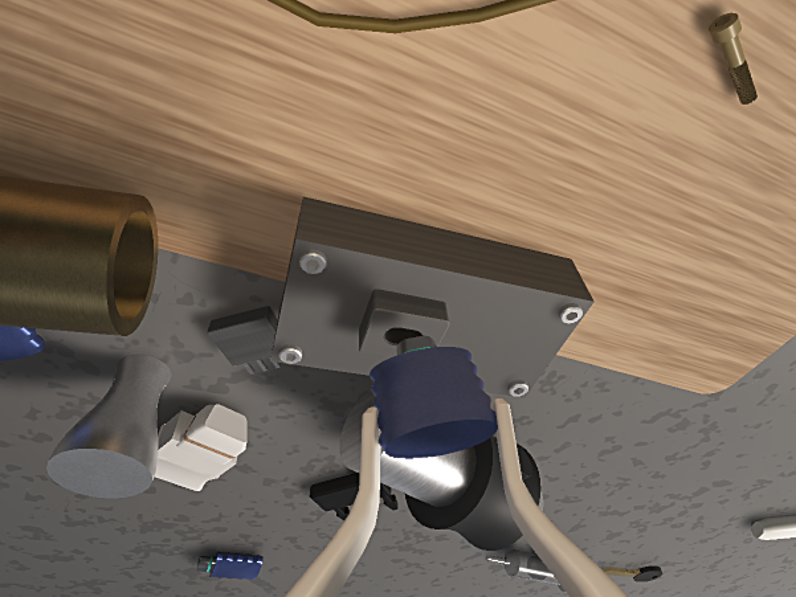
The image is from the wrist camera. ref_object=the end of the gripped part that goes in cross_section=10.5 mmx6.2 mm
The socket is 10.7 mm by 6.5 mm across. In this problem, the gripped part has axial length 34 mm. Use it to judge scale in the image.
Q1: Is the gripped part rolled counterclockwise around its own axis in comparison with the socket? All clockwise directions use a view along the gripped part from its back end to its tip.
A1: yes
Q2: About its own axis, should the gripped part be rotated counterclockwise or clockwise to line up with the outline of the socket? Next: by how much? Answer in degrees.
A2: clockwise, 23.7°
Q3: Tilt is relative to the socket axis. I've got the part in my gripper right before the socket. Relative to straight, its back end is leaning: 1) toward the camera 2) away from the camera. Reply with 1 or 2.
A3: 1
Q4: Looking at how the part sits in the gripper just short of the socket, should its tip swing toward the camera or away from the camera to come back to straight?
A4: Its tip should swing 11.1° toward the camera.
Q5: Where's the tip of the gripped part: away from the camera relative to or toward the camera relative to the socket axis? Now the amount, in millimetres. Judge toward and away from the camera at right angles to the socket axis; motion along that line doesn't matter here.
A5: toward, 5.0 mm
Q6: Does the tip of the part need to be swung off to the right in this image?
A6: Yes.
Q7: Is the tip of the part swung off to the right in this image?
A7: No.
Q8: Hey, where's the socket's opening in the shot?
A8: [403, 337]
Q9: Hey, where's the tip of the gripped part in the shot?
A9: [415, 346]
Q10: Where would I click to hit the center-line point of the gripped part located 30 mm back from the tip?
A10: [438, 427]
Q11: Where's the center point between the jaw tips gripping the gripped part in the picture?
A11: [435, 409]
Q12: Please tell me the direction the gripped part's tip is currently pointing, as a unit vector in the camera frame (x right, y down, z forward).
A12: [-0.16, -0.48, 0.86]
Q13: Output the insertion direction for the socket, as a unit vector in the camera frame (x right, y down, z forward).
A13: [-0.08, -0.65, 0.75]
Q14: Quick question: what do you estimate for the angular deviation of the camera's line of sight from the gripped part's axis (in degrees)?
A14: 36.5°
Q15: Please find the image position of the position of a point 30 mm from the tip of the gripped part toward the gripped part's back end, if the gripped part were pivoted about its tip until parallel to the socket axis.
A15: [427, 446]
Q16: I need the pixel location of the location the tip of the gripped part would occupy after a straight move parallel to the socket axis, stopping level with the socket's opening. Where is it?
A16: [413, 324]
